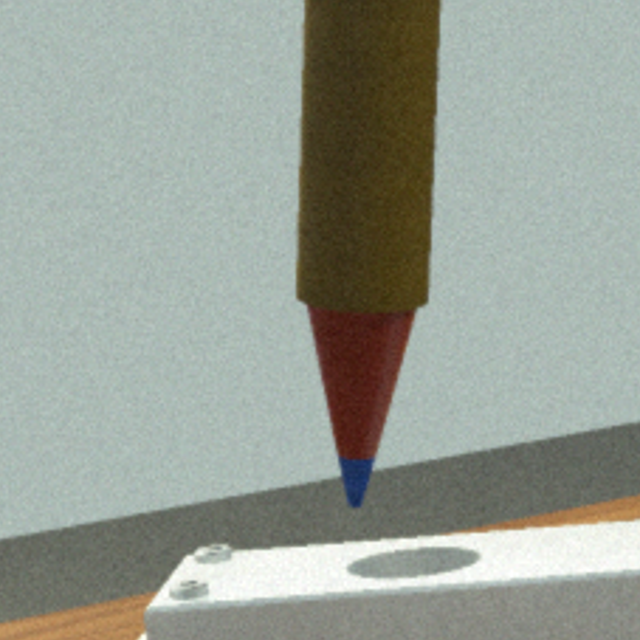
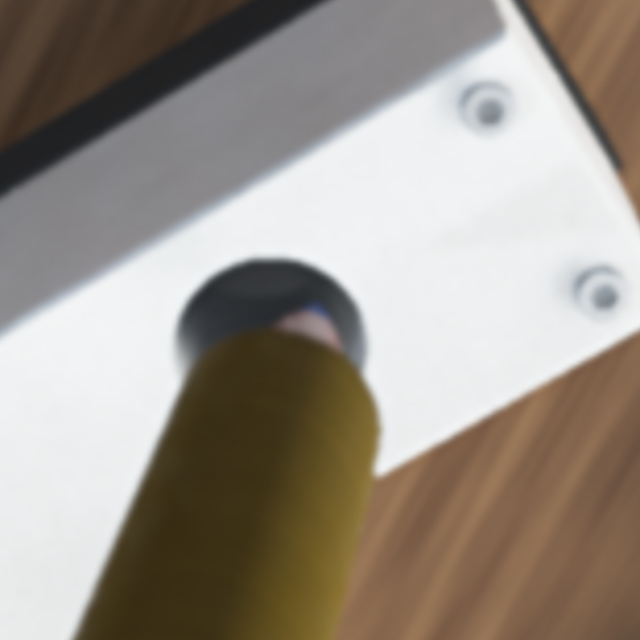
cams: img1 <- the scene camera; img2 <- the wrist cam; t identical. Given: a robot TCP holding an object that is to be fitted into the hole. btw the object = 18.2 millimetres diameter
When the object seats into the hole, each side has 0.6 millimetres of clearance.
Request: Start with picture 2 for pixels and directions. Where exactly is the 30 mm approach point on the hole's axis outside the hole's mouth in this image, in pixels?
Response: (282, 465)
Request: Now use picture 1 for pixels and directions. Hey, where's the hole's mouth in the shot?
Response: (413, 562)
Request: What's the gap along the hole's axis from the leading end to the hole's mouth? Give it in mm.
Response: 9.6 mm
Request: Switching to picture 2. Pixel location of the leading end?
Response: (315, 312)
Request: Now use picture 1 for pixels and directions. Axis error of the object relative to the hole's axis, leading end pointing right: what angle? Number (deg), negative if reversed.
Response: -7
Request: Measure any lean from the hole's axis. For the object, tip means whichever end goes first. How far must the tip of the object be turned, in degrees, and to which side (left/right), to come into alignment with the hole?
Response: 7 degrees, right
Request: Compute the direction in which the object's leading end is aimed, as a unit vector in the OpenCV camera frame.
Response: [-0.04, 0.98, 0.21]
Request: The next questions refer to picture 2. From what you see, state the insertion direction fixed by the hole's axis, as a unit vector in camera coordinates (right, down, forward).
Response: [0.02, -0.35, 0.94]
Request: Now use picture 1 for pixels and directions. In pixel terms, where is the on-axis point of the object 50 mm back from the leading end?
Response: (367, 149)
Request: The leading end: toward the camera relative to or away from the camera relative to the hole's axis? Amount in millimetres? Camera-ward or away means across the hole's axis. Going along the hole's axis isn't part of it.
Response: Toward, 3.3 mm
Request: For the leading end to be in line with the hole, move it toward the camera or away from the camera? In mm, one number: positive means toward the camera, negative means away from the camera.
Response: -3.3
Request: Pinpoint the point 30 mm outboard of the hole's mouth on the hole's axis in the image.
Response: (393, 352)
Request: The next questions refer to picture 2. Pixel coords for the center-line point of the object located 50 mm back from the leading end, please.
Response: (244, 523)
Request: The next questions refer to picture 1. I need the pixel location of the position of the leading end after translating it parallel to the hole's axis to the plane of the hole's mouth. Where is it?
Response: (361, 572)
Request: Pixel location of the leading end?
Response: (354, 505)
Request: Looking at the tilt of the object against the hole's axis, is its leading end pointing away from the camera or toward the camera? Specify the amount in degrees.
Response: Away, 6 degrees
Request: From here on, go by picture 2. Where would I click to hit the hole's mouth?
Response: (270, 348)
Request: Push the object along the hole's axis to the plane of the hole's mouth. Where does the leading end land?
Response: (310, 279)
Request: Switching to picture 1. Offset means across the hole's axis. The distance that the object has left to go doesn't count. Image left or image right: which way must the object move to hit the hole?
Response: Image right
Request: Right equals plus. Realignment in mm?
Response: 7.5 mm
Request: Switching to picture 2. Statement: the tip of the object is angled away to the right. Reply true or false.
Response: true
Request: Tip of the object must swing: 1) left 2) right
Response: 1
